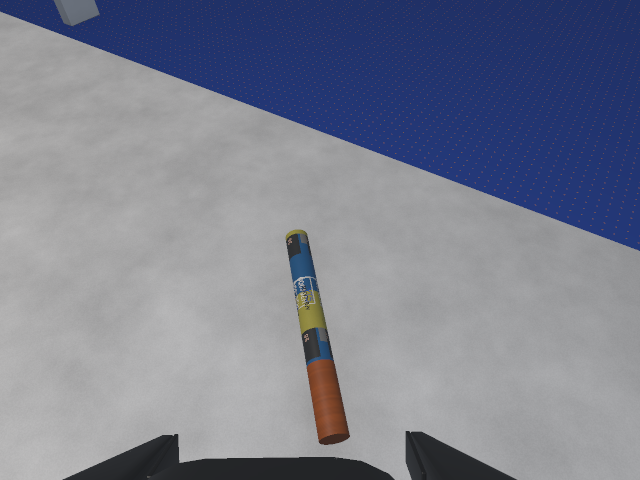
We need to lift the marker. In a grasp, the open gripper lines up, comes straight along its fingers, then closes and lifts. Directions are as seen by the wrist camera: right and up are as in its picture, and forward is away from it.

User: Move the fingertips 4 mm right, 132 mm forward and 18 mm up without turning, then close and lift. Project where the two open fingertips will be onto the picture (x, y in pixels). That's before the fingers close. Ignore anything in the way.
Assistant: (254, 316) and (369, 314)

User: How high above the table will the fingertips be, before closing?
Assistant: 9 mm

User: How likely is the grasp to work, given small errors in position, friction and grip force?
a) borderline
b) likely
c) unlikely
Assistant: b
